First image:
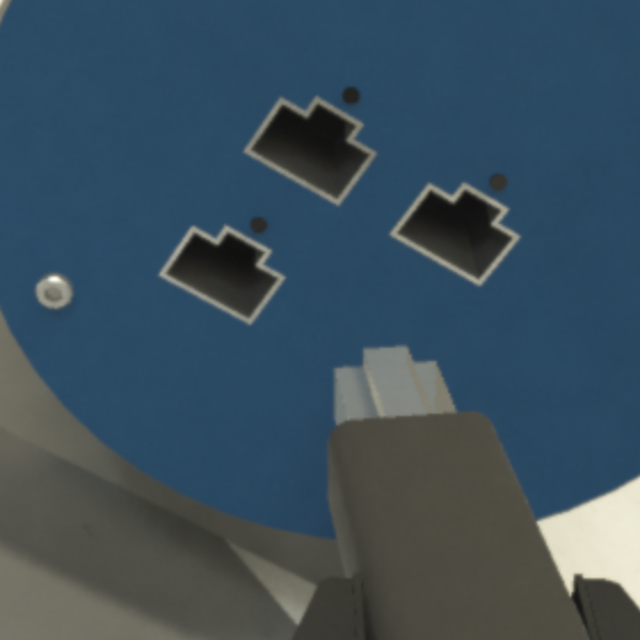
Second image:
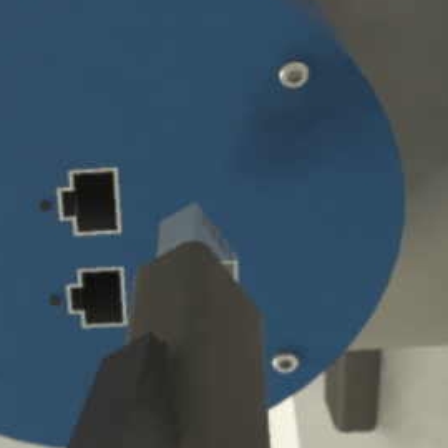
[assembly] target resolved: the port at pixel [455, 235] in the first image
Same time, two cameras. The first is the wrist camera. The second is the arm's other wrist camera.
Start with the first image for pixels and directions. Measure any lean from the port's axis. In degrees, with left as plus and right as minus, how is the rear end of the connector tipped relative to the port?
-7°

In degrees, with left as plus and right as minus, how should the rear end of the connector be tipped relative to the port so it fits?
+7°

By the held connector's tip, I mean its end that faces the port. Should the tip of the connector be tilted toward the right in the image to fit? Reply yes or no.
yes

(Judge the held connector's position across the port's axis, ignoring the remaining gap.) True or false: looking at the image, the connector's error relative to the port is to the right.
False

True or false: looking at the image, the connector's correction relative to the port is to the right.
True

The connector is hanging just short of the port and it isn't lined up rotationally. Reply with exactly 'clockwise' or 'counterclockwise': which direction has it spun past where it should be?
counterclockwise

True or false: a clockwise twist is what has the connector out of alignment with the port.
False

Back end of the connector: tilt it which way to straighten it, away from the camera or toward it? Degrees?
Away from the camera, 4°

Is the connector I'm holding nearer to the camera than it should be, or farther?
It's farther than it should be.
